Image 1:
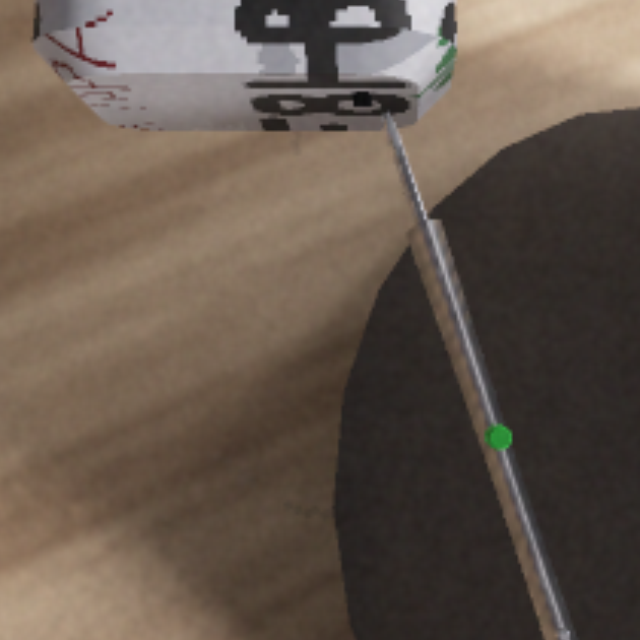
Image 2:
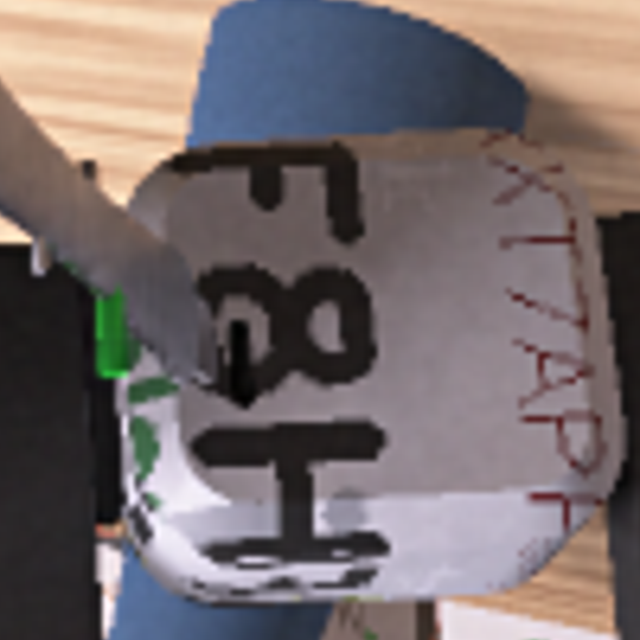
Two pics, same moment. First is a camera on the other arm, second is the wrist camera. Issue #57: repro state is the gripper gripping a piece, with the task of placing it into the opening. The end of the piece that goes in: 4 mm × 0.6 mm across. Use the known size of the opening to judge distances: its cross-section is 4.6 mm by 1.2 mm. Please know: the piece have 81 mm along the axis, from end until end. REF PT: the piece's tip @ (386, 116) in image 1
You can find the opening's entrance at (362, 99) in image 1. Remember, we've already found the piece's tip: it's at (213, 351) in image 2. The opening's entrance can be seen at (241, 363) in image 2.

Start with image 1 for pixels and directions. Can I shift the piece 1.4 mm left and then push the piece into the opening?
Not yet. Swing the piece's rear end 18.4 degrees left, pivoting on its tip. Then make that move, and guide it straight in.
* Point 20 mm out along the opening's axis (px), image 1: (360, 451)
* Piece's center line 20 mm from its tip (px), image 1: (497, 449)
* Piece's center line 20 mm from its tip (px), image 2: (100, 244)
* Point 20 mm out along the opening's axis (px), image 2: (278, 246)
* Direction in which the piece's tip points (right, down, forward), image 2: [0.31, 0.35, 0.88]
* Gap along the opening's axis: 1.0 mm
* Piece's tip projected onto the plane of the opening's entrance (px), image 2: (211, 356)
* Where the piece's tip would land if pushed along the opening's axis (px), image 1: (386, 101)

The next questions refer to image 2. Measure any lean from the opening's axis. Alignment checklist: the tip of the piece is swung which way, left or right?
right

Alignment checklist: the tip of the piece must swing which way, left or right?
left
